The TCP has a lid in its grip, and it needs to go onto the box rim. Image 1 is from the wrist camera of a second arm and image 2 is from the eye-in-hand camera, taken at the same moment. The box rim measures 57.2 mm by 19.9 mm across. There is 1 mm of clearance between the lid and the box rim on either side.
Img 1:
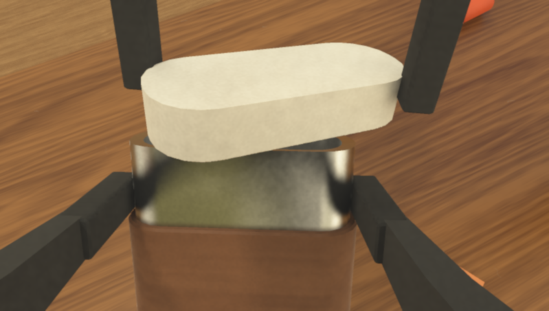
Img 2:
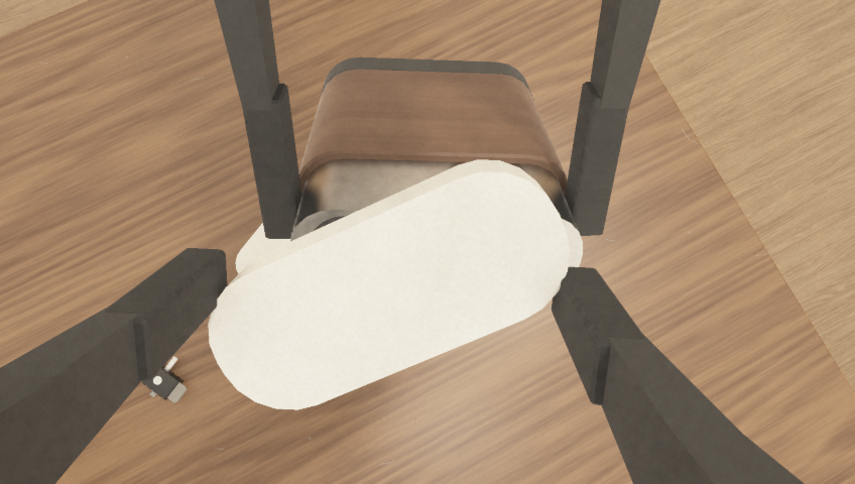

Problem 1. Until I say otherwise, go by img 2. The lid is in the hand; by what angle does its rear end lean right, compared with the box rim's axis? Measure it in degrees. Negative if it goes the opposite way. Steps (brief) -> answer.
Leading end at (390, 273)
10 mm back along its center line: (385, 292)
If it were straight, that would be at (389, 308)
The difference has a component of 2.8 px left
At about 5.78 px/mm, that's 2.8 / 5.78 = 0.5 mm
Its rear end leans asin(0.5 / 10) = 3° that way, so its leading end points right
=> -3

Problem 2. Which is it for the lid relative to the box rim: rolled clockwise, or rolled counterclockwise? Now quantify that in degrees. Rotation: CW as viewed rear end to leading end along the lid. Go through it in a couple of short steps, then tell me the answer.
Across its leading end, its midline runs from (242, 337) to (548, 204)
Matched to the box rim, that would run from (220, 265) to (560, 281)
So it's rolled about 28° counterclockwise
=> counterclockwise, 28°

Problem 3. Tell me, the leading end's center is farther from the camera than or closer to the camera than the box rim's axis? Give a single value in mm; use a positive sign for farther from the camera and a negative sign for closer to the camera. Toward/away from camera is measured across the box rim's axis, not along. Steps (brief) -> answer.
Img 2: leading end at (390, 273), box rim at (437, 255)
Img 1: leading end at (279, 116), box rim at (243, 139)
Let g be the gap along the axis, d the offset away from img 2's camera, and s the offset to the right in img 2
s ≈ -9.1 mm
In img 2 it looks 2.8 mm out along the axis: 0.59 g + 0.81 d + 0.05 s = 2.8
In img 1 it looks 5.7 mm out along the axis: 0.97 g + 0.24 d + 0.02 s = 5.7
Solving: g = 6.2 mm, d = -0.5 mm
=> -0.5

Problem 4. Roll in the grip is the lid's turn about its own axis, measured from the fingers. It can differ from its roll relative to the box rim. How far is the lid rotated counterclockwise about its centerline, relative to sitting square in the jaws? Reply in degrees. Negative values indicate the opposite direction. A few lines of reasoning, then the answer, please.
Across its leading end, its midline runs from (242, 337) to (548, 204)
Square in the fingers, that would run from (220, 265) to (560, 281)
So it's rolled about 28° counterclockwise
=> 28

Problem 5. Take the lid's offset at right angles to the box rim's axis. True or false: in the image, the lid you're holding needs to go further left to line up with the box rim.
False

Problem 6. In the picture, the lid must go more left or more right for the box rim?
More right

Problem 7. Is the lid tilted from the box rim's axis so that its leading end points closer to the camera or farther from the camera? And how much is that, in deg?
farther, 19°

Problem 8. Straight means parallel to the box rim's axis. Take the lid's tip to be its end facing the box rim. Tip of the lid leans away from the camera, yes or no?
Yes
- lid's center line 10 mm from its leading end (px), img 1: (282, 79)
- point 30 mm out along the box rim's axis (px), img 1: (242, 15)
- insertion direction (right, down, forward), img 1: [-0.02, 0.96, 0.28]
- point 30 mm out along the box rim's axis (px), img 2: (445, 367)
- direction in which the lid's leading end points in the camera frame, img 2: [0.02, -0.28, 0.96]
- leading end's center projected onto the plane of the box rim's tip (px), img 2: (390, 254)
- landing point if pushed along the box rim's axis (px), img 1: (278, 140)

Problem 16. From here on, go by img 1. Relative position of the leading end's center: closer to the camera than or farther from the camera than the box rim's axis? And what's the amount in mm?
closer, 0.6 mm
